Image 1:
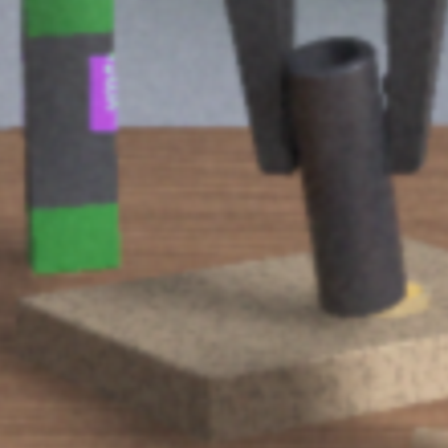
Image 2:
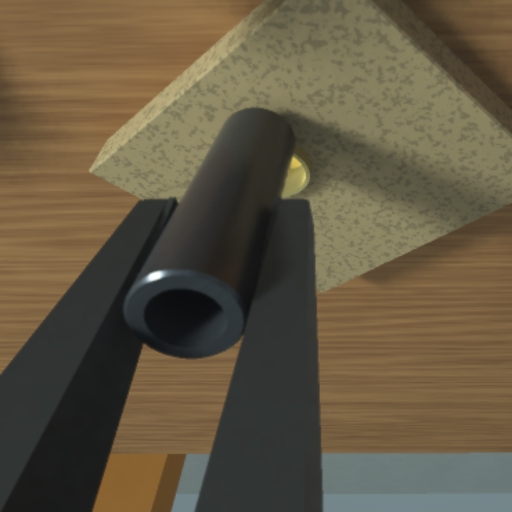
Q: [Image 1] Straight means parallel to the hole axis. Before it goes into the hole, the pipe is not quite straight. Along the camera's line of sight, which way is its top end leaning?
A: Toward the camera

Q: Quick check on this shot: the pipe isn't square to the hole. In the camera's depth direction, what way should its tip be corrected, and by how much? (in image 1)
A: Toward the camera, 16°

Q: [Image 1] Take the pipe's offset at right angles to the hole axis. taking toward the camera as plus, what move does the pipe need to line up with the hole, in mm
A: -17.0 mm

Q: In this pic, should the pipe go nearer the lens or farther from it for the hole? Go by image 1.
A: Farther

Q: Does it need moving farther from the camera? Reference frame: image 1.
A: Yes.

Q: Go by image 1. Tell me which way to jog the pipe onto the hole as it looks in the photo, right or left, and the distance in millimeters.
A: Right, 3.5 millimeters

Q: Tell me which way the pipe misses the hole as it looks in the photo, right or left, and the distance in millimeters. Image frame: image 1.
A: Left, 3.5 millimeters

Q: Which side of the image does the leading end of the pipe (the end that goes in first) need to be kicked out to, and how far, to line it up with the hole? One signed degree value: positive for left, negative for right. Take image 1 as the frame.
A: 6°
